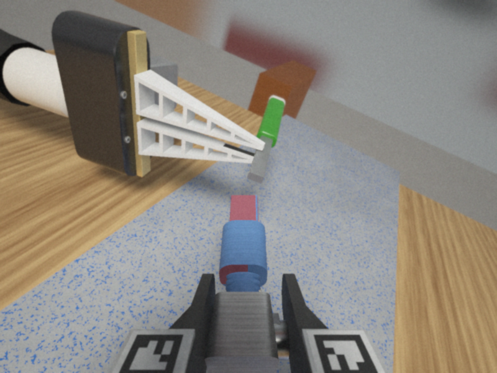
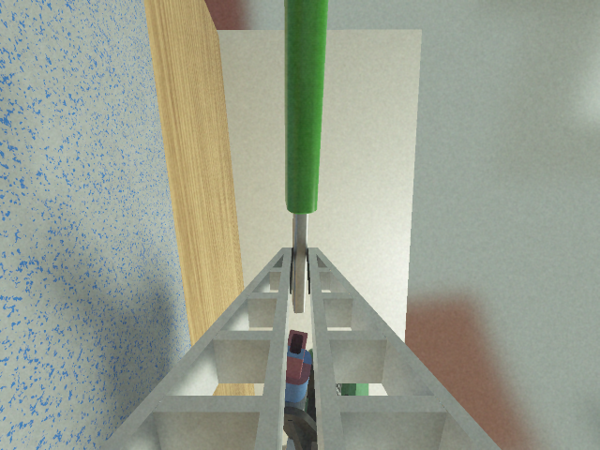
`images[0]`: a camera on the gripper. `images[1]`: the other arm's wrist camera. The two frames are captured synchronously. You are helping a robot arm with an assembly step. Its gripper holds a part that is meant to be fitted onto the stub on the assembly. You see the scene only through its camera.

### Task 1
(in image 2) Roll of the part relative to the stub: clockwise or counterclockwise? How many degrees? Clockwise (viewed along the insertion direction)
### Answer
counterclockwise, 17.8 degrees

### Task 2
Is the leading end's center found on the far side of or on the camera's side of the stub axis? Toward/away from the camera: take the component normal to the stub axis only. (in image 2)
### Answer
camera's side

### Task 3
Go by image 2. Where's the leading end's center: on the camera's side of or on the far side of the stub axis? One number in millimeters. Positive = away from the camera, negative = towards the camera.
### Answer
-2.4

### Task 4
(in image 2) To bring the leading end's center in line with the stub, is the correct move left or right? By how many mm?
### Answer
right, 0.4 mm

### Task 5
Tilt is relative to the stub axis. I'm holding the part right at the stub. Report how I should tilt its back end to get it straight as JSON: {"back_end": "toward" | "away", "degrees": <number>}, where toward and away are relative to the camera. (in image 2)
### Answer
{"back_end": "toward", "degrees": 11.0}

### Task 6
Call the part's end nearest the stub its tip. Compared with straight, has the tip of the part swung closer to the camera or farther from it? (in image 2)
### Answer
closer

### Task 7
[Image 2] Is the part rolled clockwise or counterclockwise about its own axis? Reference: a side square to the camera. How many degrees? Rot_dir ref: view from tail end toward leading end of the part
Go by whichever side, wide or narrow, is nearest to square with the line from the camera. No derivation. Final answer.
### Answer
counterclockwise, 3.3 degrees

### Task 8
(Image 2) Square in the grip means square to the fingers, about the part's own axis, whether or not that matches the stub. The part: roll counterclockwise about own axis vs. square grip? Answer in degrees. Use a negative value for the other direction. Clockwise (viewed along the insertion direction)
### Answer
0.0

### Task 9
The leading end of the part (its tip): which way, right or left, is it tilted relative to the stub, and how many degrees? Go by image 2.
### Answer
Right, 3.6°

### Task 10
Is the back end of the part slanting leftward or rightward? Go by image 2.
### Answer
It slants leftward.

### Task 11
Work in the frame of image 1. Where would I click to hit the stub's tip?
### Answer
(255, 177)

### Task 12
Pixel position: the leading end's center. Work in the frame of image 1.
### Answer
(244, 201)

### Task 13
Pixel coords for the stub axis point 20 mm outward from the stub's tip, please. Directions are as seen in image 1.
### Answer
(249, 198)

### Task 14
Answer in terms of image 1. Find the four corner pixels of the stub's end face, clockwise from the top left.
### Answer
(249, 171), (264, 177), (261, 183), (246, 178)

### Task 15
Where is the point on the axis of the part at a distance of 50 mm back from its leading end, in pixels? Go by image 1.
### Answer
(243, 286)

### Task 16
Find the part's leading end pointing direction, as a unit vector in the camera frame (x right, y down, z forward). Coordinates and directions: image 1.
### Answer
[0.00, -0.67, 0.75]

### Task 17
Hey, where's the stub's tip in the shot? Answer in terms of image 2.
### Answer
(298, 305)

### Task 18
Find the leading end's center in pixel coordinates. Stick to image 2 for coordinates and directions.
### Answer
(296, 343)

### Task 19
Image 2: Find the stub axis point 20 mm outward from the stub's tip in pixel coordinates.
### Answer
(297, 335)

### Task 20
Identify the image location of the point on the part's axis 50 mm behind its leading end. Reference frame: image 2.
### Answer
(290, 385)

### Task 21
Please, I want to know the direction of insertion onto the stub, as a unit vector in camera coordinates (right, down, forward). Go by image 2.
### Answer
[0.02, -0.88, -0.47]

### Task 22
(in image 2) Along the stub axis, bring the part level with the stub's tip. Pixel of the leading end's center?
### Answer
(297, 309)

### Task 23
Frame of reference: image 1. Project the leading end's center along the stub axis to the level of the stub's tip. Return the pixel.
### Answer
(251, 177)

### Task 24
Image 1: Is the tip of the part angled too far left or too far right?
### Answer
Too far left
